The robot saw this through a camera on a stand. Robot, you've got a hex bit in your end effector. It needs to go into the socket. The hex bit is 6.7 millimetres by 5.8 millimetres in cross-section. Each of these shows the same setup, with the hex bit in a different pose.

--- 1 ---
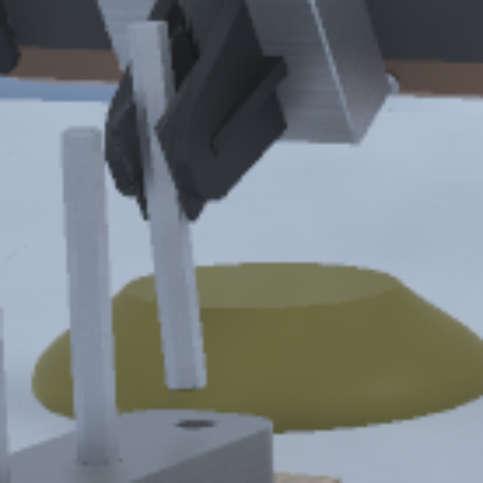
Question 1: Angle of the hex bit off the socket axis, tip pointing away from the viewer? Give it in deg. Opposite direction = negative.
-2
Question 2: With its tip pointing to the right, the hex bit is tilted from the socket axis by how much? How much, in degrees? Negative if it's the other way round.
4
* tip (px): [187, 387]
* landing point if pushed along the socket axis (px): [188, 420]

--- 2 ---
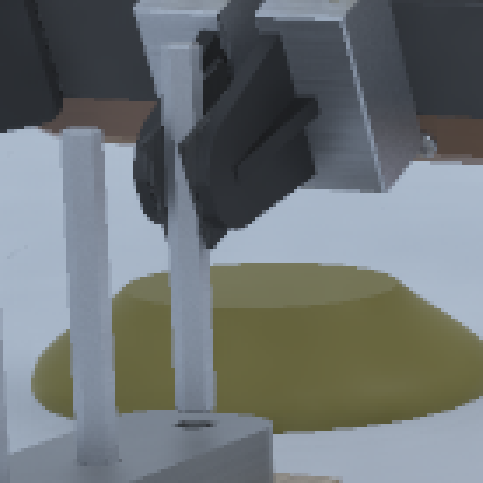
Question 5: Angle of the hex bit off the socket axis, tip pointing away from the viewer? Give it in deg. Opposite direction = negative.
0
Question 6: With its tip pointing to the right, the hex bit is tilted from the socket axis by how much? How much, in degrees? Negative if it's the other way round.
0
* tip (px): [195, 409]
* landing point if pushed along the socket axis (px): [196, 423]

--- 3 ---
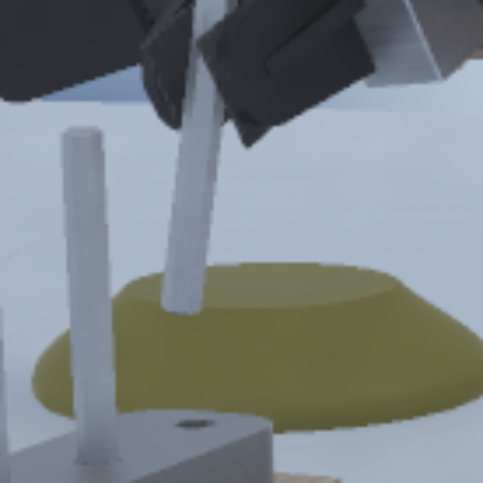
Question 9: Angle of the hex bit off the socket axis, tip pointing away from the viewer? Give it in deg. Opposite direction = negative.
6
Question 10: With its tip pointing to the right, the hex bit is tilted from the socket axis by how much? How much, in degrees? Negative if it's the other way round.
-9
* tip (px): [180, 310]
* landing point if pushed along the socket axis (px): [185, 428]

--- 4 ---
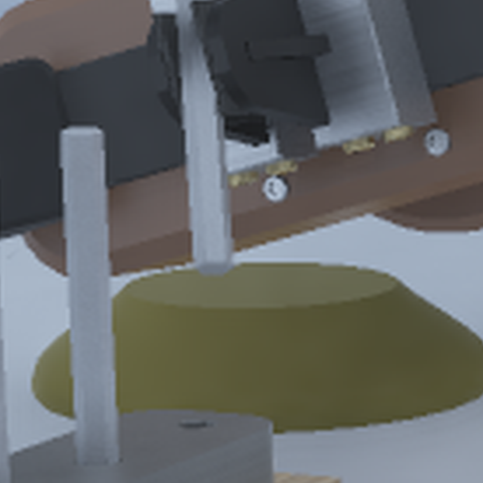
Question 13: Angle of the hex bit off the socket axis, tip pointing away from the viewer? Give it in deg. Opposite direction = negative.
-33
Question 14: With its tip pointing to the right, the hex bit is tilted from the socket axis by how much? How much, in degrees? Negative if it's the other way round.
1
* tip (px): [214, 269]
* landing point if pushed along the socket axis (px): [220, 425]

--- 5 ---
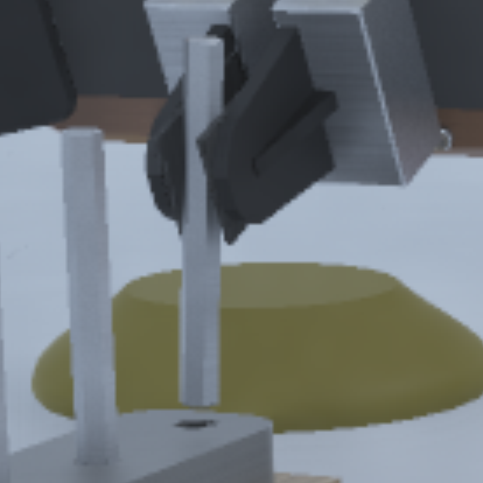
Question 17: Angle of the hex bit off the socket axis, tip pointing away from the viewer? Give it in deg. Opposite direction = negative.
2
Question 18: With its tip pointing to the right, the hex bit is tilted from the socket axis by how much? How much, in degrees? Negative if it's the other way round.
-3
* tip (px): [198, 404]
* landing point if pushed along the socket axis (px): [199, 427]

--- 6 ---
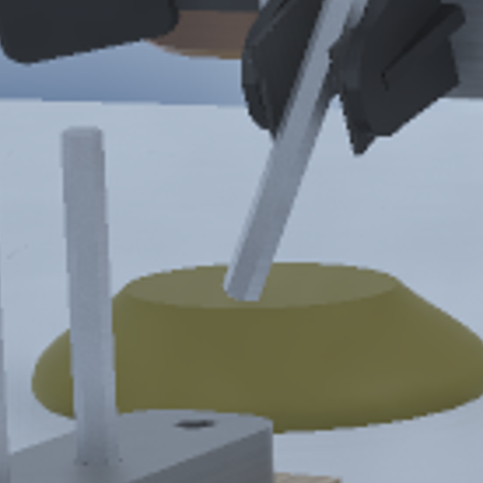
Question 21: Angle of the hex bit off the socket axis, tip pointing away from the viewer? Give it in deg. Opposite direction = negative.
12
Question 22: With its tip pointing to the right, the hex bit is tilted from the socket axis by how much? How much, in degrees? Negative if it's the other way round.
-20
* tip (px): [239, 294]
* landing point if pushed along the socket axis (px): [244, 419]

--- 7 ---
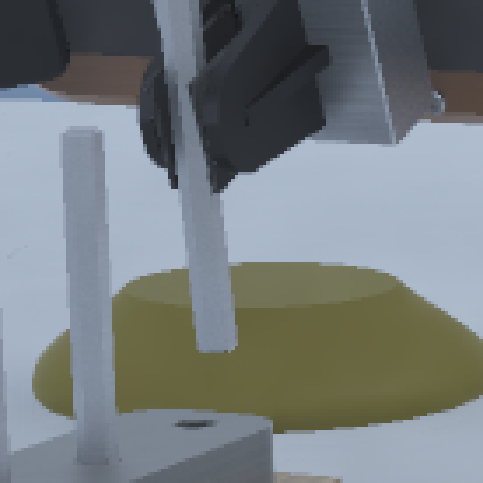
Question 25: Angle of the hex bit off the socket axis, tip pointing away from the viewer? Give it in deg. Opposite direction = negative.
1
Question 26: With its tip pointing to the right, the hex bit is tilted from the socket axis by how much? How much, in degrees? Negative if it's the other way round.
4
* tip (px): [218, 350]
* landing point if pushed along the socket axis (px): [221, 425]

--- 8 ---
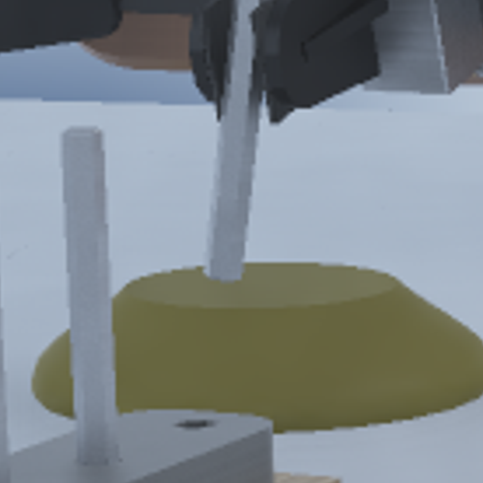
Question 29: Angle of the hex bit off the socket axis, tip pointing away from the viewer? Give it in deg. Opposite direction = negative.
5
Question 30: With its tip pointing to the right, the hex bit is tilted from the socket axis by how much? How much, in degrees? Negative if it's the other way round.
-8
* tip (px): [222, 277]
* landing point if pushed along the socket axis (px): [227, 412]
